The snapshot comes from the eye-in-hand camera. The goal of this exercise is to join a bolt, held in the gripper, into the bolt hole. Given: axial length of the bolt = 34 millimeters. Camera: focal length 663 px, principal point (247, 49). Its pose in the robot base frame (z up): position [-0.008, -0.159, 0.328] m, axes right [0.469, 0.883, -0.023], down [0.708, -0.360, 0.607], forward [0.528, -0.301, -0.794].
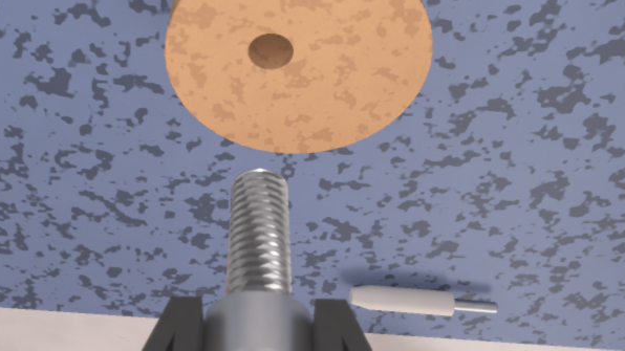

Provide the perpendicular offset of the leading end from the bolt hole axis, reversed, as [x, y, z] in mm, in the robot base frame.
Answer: [2.8, 0.9, 0.0]
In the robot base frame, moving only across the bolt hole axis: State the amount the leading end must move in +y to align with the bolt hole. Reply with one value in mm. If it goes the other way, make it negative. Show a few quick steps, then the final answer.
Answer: Move right ≈ 2.1 mm, along [0.45, 0.89, 0.00]
Move away from the camera ≈ 2.1 mm, along [0.89, -0.45, 0.00]
y: 2.1 × 0.89 + 2.1 × -0.45 = 0.9 mm
So: 0.9
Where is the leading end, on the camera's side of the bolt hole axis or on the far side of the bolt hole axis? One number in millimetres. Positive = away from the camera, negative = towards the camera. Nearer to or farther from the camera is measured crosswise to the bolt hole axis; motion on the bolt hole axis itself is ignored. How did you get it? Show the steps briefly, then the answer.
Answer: Leading end at (259, 186), bolt hole at (270, 51)
Gap along the axis ≈ 40.7 mm
Pushed straight in, it lands at (261, 44)
Its miss has a component of 7.4 px towards the camera
Scale that way ≈ 3.57 px/mm
Offset = 7.4 / 3.57 = 2.1 mm
So: -2.1
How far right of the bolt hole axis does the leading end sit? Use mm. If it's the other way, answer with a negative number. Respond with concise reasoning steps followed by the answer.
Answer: Leading end at (259, 186), bolt hole at (270, 51)
Gap along the axis ≈ 40.7 mm
Pushed straight in, it lands at (261, 44)
Its miss has a component of 9.5 px left
Scale that way ≈ 4.49 px/mm
Offset = 9.5 / 4.49 = 2.1 mm
So: -2.1
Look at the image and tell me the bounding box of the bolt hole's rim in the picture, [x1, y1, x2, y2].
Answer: [248, 33, 293, 69]
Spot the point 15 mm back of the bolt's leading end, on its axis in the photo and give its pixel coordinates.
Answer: (258, 260)
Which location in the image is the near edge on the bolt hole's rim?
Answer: (270, 33)
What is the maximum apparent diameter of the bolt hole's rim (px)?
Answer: 46
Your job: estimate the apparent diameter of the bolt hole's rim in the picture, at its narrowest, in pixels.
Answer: 36
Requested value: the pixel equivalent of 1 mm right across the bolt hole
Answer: 4.5
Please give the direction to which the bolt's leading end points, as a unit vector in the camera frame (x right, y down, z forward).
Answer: [0.02, -0.61, 0.79]
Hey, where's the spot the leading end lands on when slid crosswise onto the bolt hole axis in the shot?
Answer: (271, 194)
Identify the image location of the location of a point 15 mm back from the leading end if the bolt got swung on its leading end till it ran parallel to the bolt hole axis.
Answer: (258, 260)
